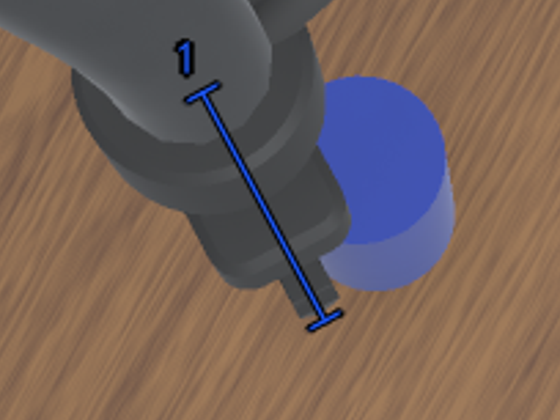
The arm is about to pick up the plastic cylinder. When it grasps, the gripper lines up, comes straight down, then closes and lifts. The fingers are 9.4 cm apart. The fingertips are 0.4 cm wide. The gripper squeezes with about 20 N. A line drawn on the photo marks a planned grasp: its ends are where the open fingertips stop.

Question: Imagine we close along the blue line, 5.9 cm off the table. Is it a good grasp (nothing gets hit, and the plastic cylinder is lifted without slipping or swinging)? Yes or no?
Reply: No
